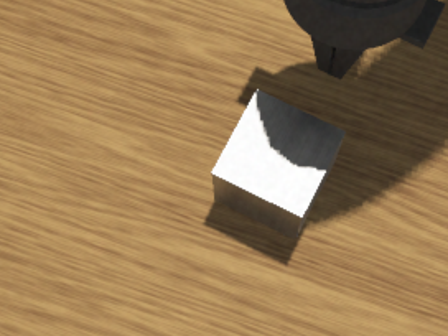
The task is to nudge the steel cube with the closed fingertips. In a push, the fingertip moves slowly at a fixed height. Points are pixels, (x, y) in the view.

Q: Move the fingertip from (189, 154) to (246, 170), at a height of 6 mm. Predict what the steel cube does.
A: It slides along with almost no turn.

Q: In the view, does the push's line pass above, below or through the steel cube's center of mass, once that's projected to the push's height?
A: Through it

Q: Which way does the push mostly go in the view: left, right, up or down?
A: right
